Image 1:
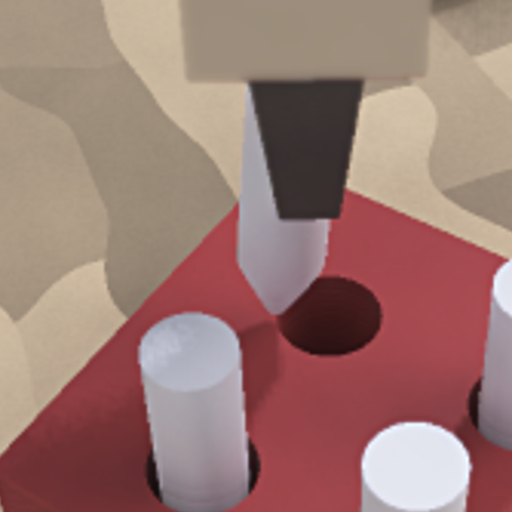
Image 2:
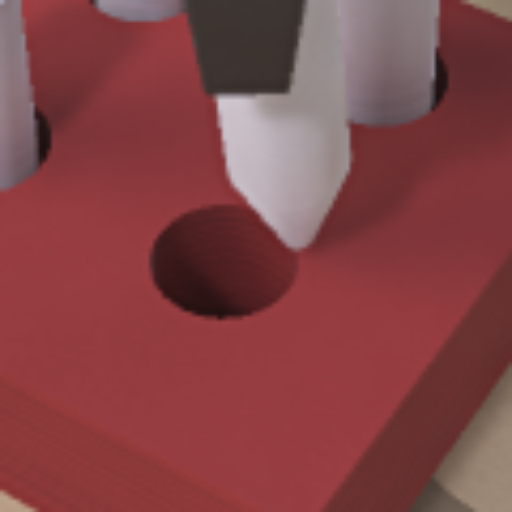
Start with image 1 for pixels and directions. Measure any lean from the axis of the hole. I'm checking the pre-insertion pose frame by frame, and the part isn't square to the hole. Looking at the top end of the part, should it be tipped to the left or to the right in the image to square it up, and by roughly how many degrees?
To the left, about 5°
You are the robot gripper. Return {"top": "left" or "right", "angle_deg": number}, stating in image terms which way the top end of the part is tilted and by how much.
{"top": "right", "angle_deg": 5}
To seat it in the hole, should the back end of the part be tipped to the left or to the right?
left
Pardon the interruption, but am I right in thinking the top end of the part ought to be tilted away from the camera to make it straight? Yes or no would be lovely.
Yes
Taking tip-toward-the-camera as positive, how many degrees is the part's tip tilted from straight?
-3 degrees
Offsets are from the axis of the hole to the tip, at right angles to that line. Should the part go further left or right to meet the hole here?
right
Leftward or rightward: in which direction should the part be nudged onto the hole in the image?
Rightward
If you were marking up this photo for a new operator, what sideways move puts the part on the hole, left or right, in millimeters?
Right, 6.1 mm
